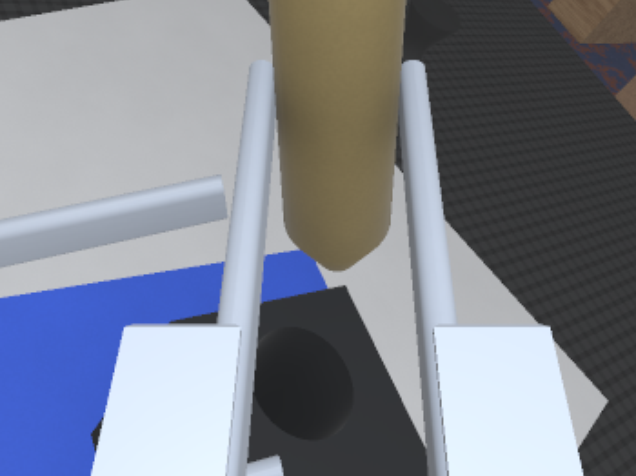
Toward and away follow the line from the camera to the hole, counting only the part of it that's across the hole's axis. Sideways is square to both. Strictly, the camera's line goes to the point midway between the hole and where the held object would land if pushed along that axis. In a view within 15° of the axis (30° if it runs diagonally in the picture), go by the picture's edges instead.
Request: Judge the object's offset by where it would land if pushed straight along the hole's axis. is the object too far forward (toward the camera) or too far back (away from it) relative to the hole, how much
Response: too far back, 24 mm
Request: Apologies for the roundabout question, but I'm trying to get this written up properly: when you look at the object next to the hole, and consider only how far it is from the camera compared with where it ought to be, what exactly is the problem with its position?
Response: It's too far from the camera
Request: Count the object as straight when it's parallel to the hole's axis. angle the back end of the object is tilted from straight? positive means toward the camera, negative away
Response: +19°
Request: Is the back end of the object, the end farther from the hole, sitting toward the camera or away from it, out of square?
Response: Toward the camera
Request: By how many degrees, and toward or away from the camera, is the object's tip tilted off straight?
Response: 19 degrees, away from the camera.
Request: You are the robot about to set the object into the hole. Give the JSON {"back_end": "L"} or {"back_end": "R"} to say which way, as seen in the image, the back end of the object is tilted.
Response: {"back_end": "L"}
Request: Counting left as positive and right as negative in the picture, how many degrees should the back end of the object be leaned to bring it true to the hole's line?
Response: -22°
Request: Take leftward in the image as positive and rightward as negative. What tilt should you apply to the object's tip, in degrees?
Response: 22°
